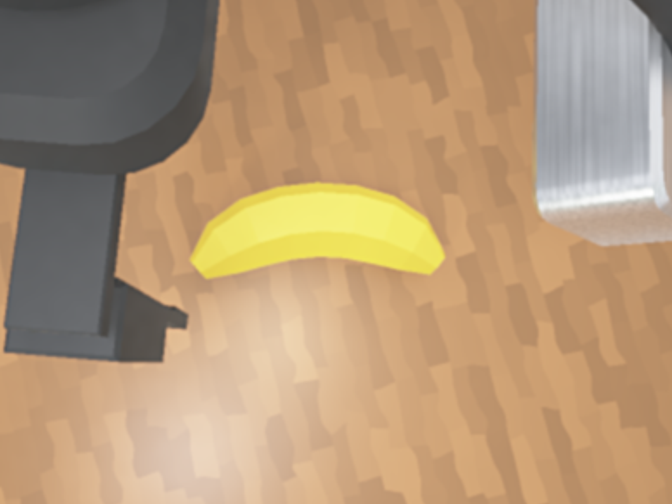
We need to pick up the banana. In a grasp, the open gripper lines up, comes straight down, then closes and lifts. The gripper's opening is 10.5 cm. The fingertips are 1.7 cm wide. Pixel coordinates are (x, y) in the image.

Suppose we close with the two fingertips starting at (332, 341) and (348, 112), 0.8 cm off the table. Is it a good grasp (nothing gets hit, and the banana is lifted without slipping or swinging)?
Yes.
